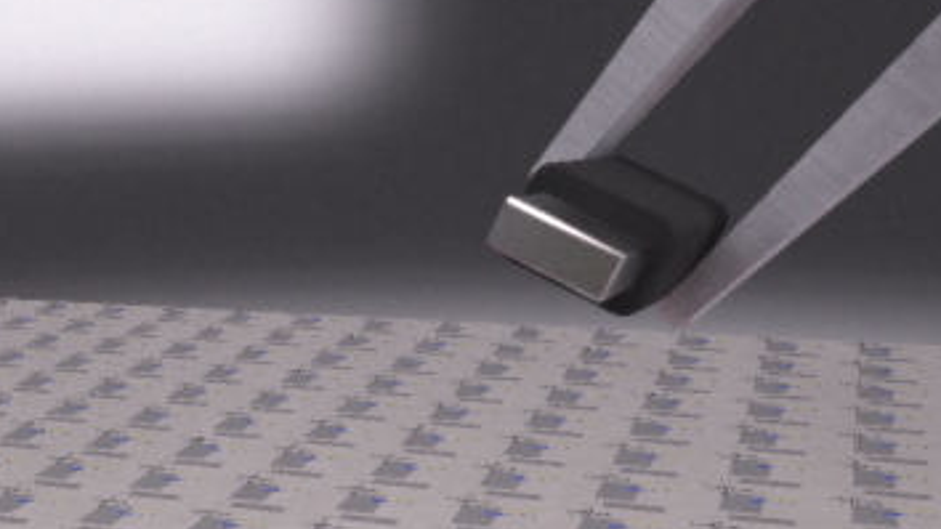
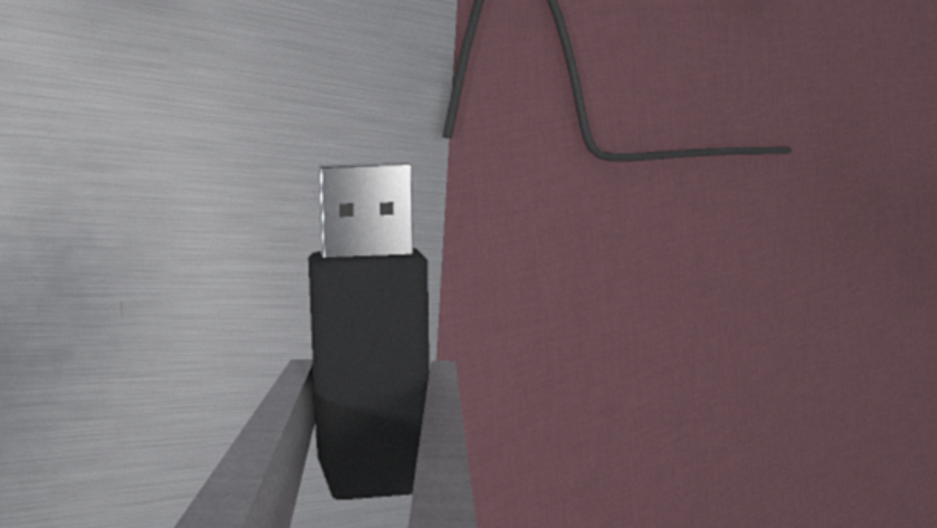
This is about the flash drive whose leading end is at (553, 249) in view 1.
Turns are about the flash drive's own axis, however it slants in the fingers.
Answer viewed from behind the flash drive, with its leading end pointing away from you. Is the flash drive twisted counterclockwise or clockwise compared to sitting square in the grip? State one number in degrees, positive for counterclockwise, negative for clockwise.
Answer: -14

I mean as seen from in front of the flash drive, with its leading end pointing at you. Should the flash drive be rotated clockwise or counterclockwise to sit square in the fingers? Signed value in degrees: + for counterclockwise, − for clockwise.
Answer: -14

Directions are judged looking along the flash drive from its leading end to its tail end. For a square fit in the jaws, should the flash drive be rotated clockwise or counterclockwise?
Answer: clockwise

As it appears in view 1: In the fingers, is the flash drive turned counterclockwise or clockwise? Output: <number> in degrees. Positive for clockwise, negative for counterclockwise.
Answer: -14
